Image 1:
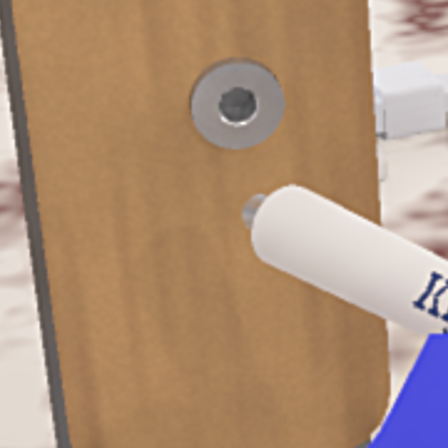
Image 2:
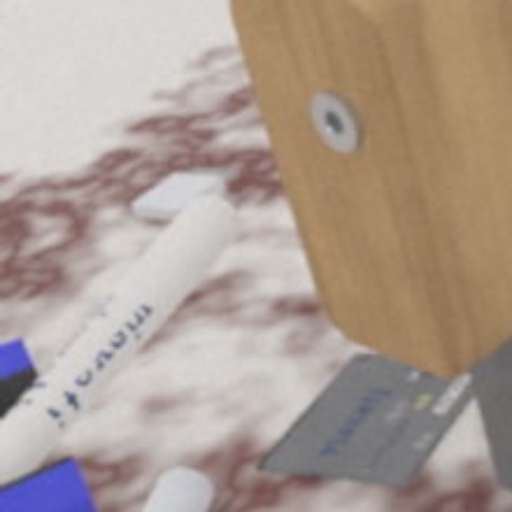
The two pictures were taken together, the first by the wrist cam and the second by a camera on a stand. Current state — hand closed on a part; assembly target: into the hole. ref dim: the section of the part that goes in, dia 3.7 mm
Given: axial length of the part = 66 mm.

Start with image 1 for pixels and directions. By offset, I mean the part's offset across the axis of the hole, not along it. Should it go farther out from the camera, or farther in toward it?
Farther in toward the camera, 3.2 mm.
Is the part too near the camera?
No
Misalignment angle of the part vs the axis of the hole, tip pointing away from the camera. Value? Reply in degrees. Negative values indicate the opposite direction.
-8
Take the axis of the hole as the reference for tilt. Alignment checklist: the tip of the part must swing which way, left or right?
right
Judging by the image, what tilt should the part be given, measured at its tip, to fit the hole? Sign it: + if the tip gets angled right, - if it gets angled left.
27°
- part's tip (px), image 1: (256, 211)
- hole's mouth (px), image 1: (238, 106)
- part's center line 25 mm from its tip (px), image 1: (418, 290)
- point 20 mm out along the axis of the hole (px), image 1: (265, 178)
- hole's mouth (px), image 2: (333, 123)
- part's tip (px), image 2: (228, 202)
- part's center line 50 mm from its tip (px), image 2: (33, 427)
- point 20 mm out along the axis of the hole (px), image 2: (225, 183)
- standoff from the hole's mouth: 19.8 mm
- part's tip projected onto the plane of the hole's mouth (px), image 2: (334, 142)
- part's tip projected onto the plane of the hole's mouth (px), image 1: (229, 137)
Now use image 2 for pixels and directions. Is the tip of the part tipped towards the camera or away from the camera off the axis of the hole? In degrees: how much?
away, 26 degrees
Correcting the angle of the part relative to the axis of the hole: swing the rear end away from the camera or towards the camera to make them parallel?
away
